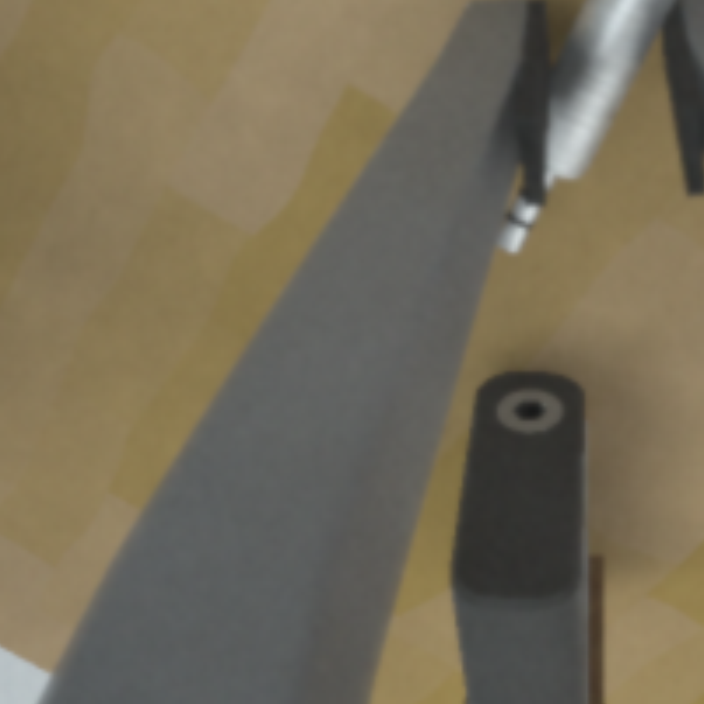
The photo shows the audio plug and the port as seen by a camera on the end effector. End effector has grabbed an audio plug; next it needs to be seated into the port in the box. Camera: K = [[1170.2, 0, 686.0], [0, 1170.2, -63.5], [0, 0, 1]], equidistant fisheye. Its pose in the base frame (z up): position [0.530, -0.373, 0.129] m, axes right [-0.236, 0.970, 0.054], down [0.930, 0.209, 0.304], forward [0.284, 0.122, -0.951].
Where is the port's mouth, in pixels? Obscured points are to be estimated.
[529, 410]
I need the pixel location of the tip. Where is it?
[506, 245]
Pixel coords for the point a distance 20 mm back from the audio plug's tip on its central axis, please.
[573, 113]
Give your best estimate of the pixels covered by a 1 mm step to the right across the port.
7.7
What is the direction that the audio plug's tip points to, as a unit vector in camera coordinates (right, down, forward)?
[-0.44, 0.86, 0.24]
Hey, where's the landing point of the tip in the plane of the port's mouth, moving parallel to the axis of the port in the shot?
[513, 397]
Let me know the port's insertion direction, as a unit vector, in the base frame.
[0.98, 0.20, 0.00]
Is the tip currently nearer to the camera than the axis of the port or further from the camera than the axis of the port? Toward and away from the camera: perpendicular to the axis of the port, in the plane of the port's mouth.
further
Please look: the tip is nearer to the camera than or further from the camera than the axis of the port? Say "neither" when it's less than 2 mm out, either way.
further
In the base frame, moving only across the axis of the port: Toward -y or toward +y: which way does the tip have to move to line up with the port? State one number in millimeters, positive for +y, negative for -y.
2.2
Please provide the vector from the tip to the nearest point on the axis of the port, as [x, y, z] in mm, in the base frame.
[-0.5, 2.2, 2.7]
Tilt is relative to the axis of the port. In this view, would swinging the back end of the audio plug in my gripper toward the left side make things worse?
No
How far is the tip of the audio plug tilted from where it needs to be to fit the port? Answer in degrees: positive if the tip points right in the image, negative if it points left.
-24°
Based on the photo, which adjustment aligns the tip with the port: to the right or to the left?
right
